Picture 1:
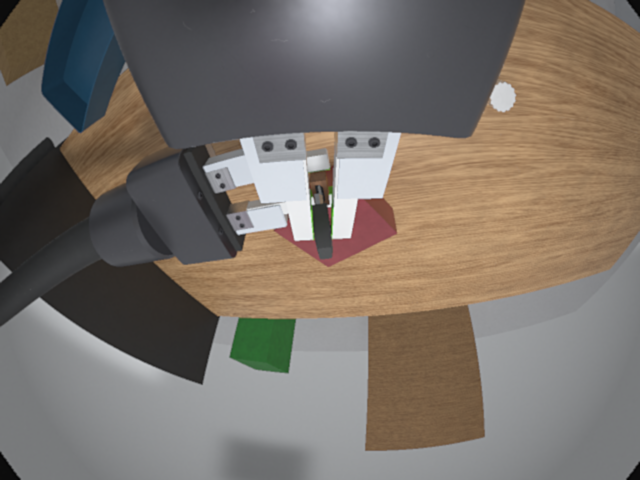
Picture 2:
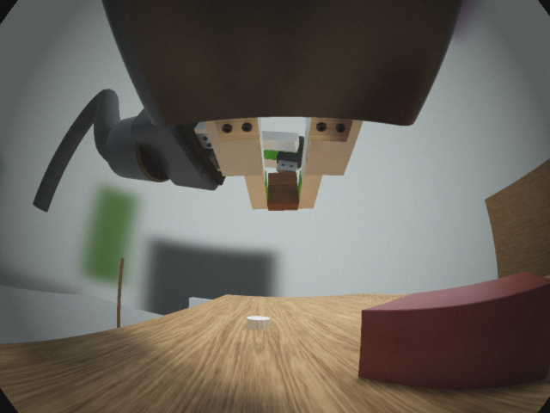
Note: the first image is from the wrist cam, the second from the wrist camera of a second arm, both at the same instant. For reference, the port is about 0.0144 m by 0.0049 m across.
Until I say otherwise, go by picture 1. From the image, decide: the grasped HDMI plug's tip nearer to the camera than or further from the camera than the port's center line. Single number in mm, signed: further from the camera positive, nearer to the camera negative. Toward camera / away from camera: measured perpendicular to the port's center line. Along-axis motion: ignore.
2.6
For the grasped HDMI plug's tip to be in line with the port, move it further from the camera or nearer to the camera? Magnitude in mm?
2.6 mm nearer
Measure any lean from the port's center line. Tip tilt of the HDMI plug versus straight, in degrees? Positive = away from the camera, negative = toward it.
-13.6°
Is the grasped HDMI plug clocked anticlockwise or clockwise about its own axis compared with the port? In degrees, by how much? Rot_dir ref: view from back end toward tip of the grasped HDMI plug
2.9° clockwise
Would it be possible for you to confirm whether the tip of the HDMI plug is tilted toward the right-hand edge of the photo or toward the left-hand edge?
It is tilted toward the left-hand edge.
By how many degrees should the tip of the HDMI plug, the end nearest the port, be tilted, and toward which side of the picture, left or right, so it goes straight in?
2.8° to the right
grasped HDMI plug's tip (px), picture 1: [319, 200]
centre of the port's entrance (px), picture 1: [320, 194]
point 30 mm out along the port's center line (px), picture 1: [322, 227]
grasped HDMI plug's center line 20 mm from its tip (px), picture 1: [322, 227]
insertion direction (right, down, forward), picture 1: [-0.04, -0.73, 0.69]
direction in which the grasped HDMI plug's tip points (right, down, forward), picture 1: [-0.10, -0.86, 0.49]
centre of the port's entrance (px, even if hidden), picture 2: [282, 176]
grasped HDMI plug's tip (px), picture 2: [285, 172]
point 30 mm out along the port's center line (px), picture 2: [281, 146]
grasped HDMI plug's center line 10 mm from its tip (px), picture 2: [288, 161]
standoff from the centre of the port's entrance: 3.2 mm
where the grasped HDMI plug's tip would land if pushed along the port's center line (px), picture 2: [286, 175]
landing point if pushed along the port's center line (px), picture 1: [319, 197]
